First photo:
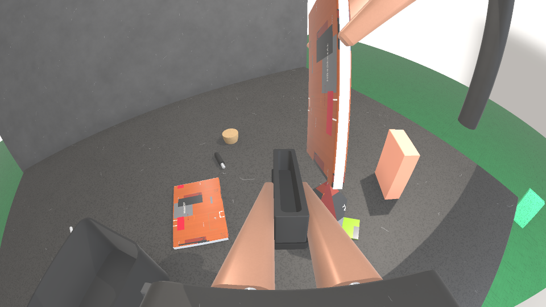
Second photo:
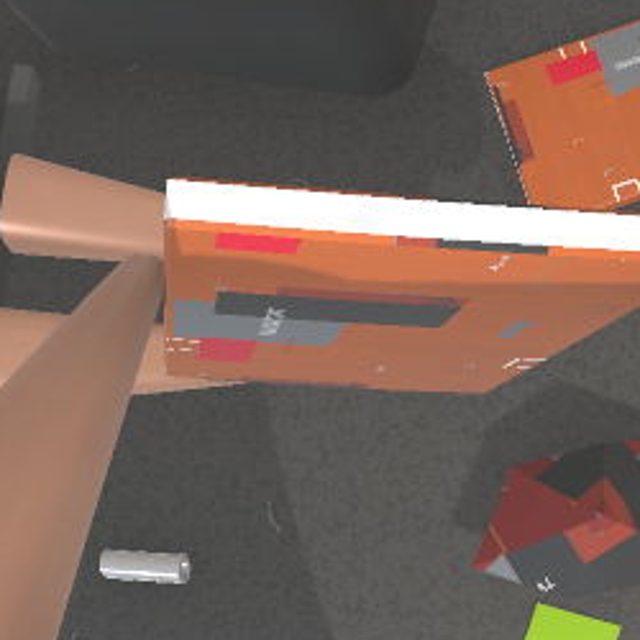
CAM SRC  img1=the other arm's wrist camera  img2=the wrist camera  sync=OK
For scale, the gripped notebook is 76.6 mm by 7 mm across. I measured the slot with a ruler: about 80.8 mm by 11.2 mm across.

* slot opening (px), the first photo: (287, 174)
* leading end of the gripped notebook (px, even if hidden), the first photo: (320, 166)
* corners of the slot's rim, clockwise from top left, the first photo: (277, 150), (290, 150), (302, 212), (280, 212)
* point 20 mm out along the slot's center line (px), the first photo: (288, 146)
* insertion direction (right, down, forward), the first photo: [0.00, 0.91, 0.40]
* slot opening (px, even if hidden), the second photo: (338, 290)
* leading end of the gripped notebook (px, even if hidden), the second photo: (328, 373)
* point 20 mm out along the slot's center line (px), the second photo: (338, 267)
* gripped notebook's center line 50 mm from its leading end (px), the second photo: (368, 327)
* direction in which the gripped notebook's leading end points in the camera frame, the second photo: [-0.17, 0.40, 0.90]
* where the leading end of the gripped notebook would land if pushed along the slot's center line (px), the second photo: (329, 378)
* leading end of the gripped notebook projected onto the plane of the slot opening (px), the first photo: (320, 175)
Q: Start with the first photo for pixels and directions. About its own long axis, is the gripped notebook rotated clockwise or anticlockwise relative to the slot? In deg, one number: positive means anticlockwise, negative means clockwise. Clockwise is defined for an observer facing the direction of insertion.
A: 1.1
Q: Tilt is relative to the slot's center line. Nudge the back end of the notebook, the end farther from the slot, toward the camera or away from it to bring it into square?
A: Toward the camera
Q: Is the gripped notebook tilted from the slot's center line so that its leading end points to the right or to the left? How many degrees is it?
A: right, 1.0°
